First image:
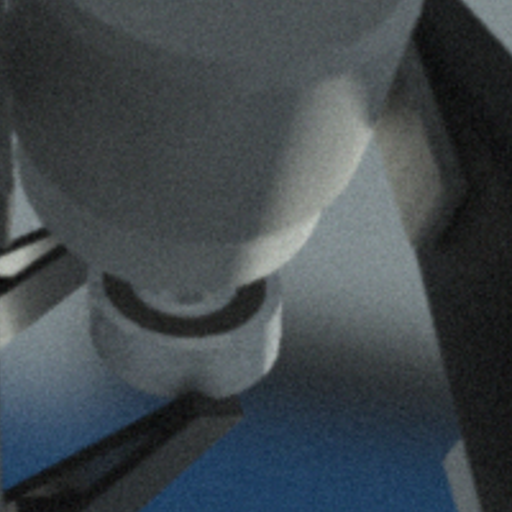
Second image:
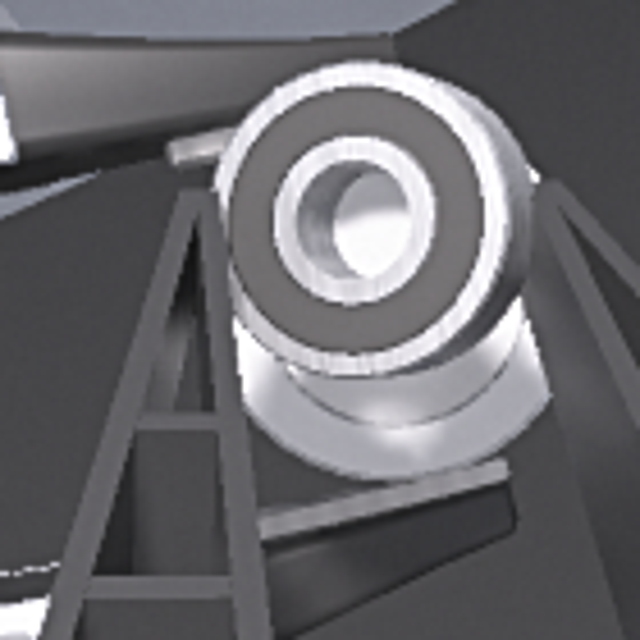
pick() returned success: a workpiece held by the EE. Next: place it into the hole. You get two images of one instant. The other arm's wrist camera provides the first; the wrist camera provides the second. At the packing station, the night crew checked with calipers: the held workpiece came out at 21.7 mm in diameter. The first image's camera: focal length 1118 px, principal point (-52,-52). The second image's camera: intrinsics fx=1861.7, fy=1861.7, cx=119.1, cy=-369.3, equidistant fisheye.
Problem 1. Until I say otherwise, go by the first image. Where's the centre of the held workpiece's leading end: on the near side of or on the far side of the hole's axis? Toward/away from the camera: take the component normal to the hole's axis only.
far side
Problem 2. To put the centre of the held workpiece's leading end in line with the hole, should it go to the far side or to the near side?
near side
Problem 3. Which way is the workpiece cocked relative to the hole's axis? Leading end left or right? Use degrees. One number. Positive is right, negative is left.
-10
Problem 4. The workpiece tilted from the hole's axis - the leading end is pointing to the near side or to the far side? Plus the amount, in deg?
far side, 15 degrees
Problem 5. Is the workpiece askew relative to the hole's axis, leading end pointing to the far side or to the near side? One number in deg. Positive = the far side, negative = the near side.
+15
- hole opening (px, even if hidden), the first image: (167,156)
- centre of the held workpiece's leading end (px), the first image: (183,279)
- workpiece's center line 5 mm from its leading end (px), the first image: (182,313)
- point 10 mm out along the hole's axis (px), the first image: (154,215)
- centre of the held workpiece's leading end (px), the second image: (389,224)
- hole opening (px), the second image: (394,297)
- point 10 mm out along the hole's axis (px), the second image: (393,297)
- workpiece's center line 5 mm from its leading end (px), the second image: (365,221)
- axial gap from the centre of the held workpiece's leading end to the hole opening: 24.0 mm
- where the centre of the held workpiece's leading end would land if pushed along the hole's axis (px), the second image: (391,235)
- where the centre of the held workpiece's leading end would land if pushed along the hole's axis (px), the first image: (216,148)
